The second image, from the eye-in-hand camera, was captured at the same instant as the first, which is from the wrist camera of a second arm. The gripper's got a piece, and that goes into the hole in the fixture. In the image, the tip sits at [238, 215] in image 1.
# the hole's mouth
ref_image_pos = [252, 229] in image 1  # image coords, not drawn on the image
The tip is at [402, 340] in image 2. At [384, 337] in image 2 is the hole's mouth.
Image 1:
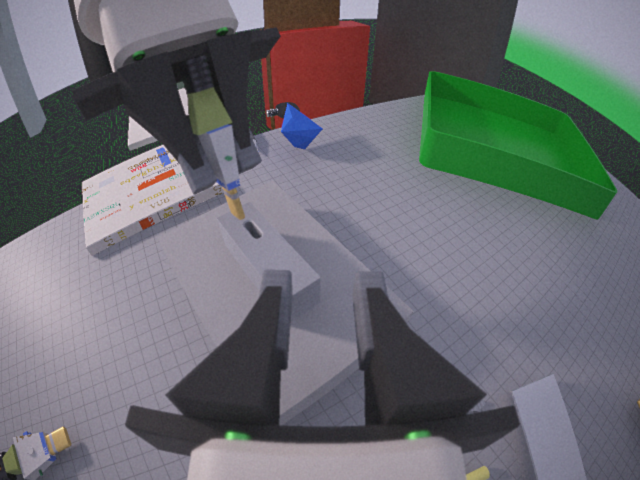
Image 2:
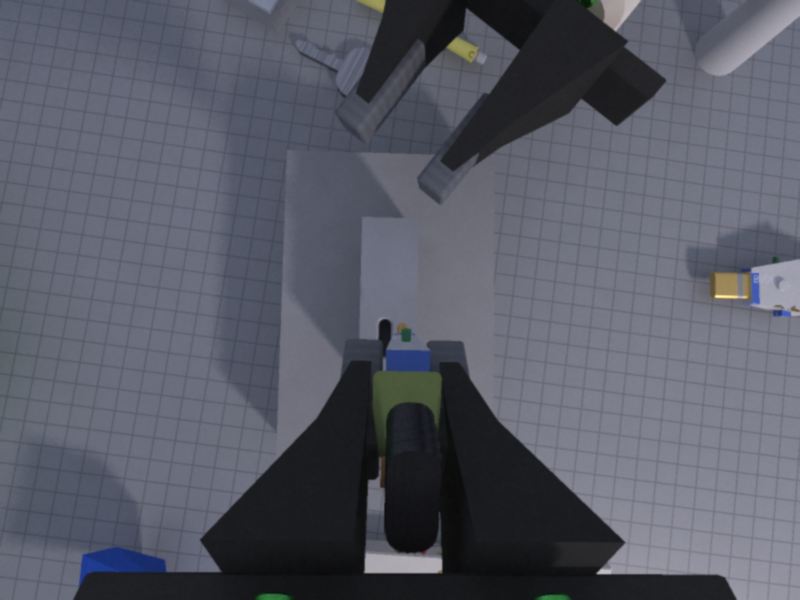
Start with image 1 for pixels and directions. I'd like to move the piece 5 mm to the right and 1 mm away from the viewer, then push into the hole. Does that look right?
Not yet. Tilt the piece's rear end 5.6° to the right and 16.7° toward the viewer, pivoting on its tip. Then make that move, and push it straight in.

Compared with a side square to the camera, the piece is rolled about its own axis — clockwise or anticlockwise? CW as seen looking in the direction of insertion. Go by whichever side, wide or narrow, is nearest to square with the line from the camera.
anticlockwise
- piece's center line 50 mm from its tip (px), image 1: [202, 101]
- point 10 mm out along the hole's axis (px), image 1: [249, 213]
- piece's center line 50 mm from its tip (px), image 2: [408, 436]
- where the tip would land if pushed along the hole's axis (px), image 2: [400, 339]
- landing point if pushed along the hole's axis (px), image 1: [242, 233]

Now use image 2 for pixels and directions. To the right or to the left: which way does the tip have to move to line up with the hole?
left
